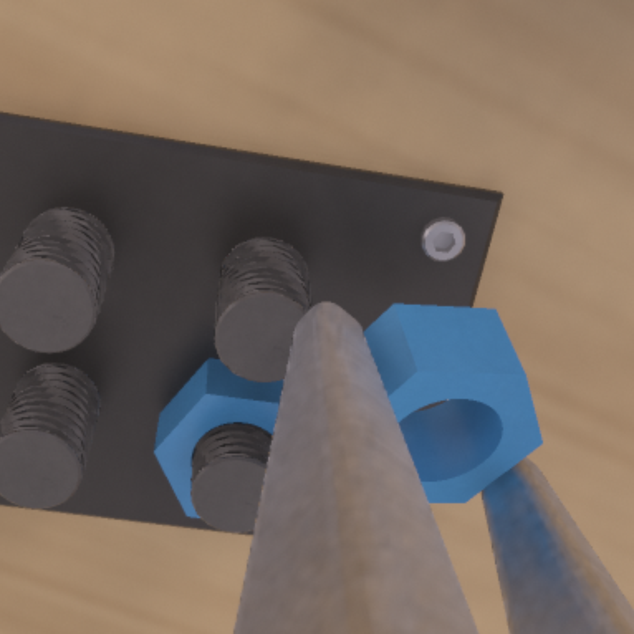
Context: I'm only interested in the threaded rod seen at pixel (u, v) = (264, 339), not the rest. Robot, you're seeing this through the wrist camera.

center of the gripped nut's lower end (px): (418, 372)
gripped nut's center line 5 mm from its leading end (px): (432, 412)
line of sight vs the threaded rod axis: 26 degrees
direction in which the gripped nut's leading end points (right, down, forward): [-0.16, -0.69, 0.70]
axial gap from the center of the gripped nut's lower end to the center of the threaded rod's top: 7.2 mm
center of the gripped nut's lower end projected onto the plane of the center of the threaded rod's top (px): (408, 337)

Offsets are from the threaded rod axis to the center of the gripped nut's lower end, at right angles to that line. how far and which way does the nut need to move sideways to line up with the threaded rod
13.7 mm left

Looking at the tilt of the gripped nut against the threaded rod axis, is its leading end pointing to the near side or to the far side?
near side

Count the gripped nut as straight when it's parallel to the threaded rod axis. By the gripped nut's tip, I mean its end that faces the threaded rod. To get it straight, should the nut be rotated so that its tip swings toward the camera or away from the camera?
Away from the camera

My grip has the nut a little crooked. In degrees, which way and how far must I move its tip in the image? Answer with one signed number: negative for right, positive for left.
-5°

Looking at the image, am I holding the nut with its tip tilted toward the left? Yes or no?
Yes
